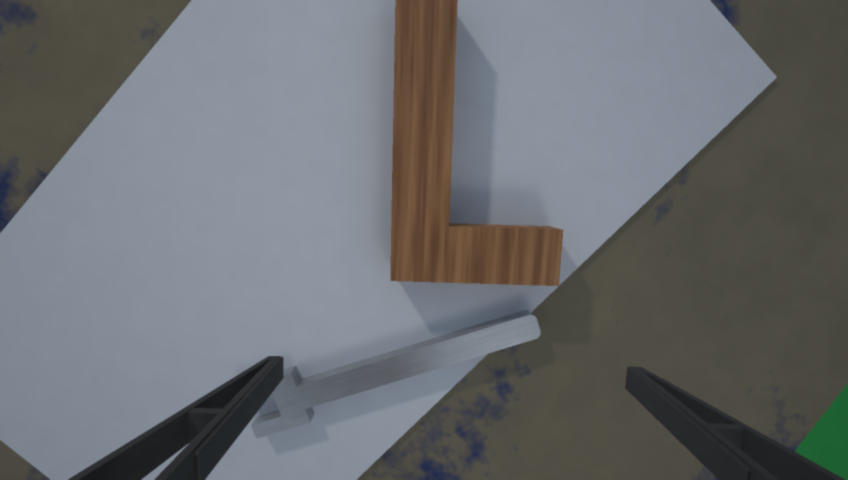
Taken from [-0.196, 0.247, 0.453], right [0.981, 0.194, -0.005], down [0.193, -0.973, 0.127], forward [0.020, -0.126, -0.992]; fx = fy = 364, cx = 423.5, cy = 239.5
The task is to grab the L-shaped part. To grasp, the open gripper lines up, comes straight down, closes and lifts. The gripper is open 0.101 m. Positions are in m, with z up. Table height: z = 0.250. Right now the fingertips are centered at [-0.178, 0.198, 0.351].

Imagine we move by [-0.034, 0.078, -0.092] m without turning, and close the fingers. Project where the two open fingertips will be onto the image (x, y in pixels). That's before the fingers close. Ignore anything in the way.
[308, 131] and [504, 136]

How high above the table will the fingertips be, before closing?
0.009 m

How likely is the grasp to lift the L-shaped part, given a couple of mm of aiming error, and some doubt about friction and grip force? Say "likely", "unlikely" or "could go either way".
likely
